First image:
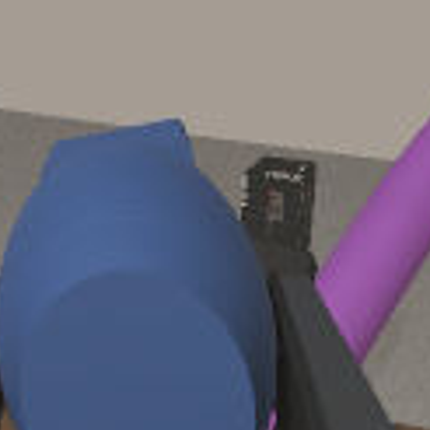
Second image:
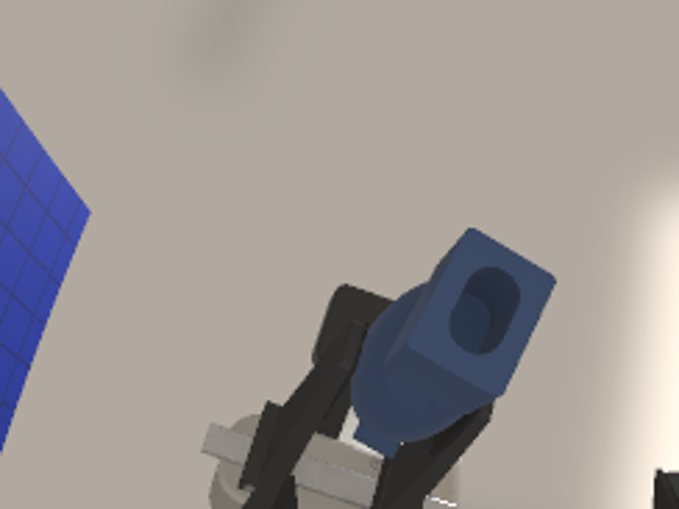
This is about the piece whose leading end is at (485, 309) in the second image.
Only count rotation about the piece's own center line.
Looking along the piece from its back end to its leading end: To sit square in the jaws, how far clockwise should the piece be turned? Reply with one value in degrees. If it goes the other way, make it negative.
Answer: 10
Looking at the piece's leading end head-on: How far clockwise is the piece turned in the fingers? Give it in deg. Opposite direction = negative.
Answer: 10
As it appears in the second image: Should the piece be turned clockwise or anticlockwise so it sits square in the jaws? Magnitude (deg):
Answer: 10° anticlockwise
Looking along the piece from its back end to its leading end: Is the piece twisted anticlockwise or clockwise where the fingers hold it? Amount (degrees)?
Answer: 10° anticlockwise
